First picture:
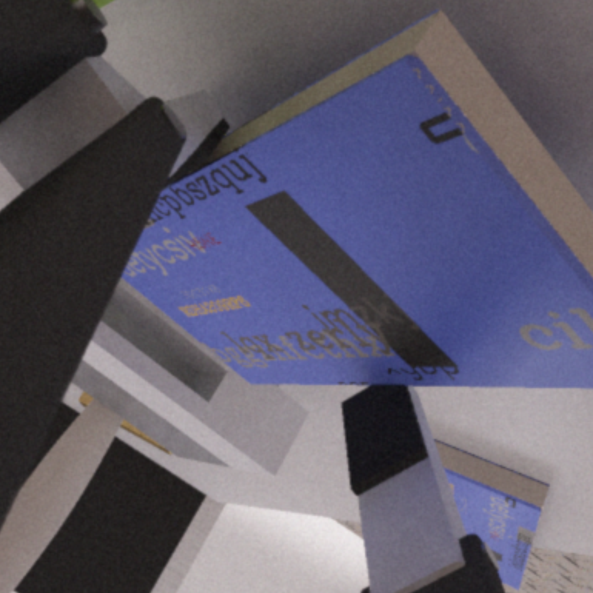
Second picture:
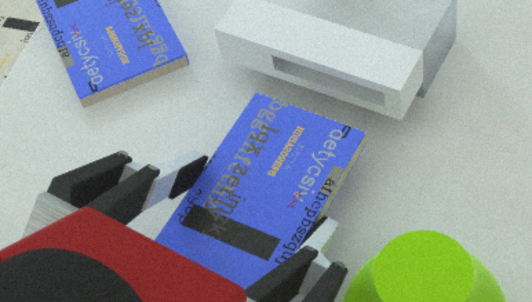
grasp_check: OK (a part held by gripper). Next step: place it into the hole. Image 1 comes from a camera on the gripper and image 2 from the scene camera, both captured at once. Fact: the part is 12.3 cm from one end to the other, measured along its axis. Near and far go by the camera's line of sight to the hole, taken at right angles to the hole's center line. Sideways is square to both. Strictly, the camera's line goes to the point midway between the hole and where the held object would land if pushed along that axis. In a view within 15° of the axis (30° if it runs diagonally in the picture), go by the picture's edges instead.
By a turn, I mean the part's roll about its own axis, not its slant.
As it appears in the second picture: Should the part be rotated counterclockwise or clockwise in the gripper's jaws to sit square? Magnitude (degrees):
12° clockwise
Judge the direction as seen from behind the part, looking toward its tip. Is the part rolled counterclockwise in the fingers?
yes
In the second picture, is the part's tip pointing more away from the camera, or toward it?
away
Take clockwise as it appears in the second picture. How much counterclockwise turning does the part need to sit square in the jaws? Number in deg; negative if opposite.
-12
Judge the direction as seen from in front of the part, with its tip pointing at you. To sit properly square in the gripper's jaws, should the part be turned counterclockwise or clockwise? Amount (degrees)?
12° counterclockwise
